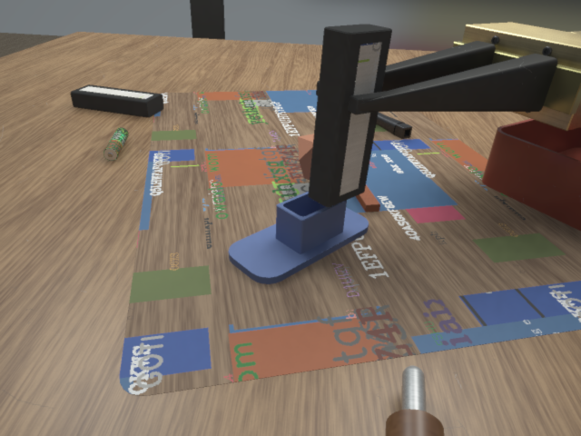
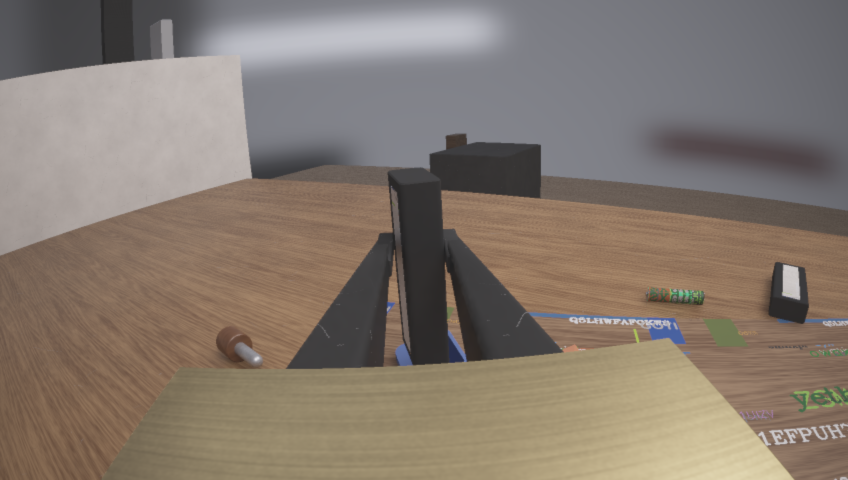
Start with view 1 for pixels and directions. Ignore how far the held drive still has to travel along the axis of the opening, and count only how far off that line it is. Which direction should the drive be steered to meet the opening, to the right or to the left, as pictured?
It should be steered to the left.
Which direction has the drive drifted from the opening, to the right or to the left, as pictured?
It has drifted to the right.
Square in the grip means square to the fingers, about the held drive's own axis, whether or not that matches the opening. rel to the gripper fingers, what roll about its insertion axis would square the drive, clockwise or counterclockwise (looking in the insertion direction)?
clockwise
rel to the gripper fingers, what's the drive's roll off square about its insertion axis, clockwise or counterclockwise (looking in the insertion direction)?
counterclockwise
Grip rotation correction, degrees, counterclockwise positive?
-12°
